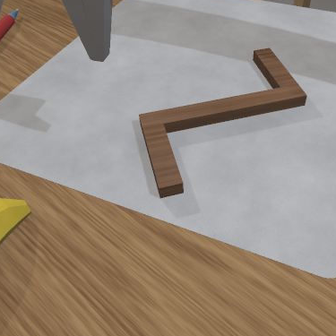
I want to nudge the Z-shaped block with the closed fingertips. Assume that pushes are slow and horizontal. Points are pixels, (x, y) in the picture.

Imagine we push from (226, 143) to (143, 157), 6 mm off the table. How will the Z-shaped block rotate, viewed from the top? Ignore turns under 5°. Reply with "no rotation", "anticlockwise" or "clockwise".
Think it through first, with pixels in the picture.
In the picture, it goes mostly left.
The center of mass is at (224, 109).
The push's line passes below the center of mass.
Pushing left, below the center of mass, turns it clockwise.
Answer: clockwise
